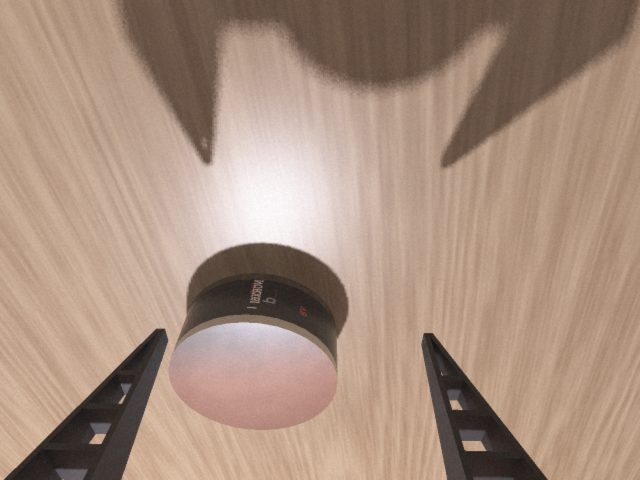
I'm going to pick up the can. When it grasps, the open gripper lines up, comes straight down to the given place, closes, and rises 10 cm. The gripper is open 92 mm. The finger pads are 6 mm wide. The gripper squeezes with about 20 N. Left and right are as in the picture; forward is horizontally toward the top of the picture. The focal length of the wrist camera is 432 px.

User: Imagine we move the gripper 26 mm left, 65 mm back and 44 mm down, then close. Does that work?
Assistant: Yes.

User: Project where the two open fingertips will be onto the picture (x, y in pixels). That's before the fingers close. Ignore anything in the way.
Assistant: [169, 356] and [342, 359]

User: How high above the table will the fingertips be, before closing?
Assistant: 21 mm

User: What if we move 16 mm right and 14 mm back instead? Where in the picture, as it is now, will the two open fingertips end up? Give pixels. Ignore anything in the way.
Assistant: [216, 361] and [460, 365]

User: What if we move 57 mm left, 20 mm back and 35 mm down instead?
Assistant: [75, 305] and [277, 308]

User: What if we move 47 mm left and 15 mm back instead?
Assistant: [52, 361] and [292, 365]
